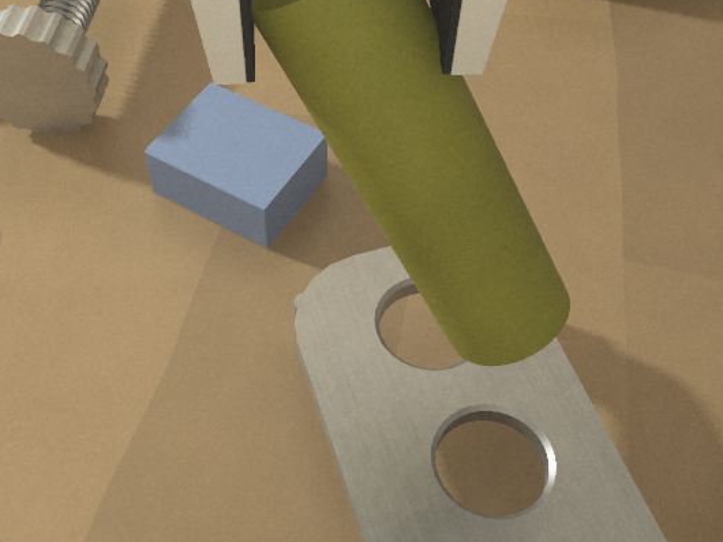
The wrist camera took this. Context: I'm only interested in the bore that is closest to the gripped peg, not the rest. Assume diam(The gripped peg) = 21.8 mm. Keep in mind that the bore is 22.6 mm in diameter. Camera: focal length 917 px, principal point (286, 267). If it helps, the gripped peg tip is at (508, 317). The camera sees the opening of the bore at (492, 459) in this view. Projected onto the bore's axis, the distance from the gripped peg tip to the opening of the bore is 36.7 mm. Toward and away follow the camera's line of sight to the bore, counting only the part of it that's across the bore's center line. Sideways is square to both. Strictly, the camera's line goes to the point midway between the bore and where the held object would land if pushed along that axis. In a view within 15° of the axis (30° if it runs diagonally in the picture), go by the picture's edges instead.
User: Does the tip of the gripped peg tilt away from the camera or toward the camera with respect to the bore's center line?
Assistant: toward
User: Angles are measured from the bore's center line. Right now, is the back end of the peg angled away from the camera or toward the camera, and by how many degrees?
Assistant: Away from the camera, 2.9 degrees
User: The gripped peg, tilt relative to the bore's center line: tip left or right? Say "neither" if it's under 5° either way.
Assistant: right
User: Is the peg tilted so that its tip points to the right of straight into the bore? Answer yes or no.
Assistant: yes
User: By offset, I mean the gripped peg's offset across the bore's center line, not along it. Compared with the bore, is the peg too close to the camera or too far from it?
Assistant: Too far
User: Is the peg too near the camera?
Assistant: No
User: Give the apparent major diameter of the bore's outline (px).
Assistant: 117 px
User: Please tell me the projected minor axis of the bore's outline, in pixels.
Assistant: 101 px
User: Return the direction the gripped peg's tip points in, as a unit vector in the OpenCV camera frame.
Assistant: [0.49, 0.69, 0.53]
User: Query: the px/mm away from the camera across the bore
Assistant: 4.5
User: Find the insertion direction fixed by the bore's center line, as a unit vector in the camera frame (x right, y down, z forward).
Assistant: [0.03, 0.58, 0.81]
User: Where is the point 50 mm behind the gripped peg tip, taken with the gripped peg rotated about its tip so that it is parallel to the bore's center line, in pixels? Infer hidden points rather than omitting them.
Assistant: (572, 110)
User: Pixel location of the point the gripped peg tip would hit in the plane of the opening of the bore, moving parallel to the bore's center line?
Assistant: (478, 413)
